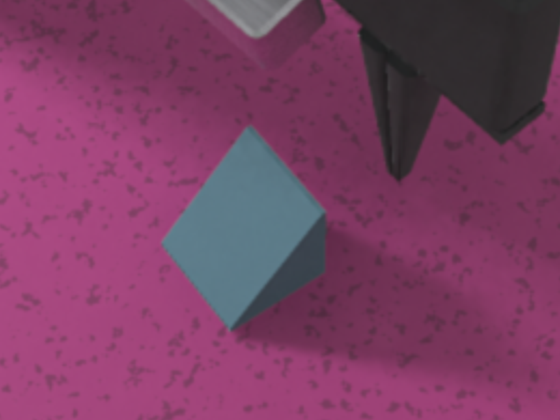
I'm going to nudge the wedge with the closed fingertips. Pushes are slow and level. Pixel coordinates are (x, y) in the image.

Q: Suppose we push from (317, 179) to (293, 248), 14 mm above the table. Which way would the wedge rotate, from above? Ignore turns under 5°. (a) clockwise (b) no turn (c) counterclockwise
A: a
